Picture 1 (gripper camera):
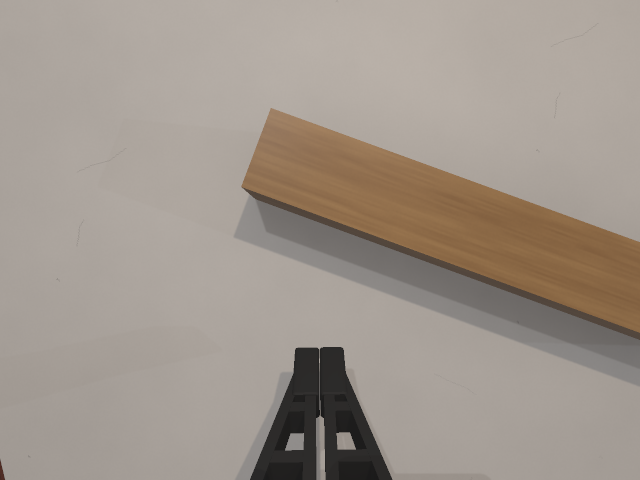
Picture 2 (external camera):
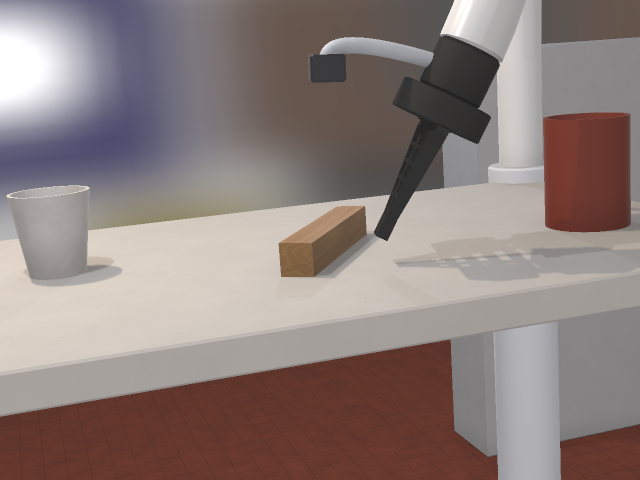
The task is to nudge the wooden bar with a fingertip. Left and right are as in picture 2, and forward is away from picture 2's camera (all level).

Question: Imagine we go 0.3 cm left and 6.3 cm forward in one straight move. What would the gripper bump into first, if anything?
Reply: Nothing
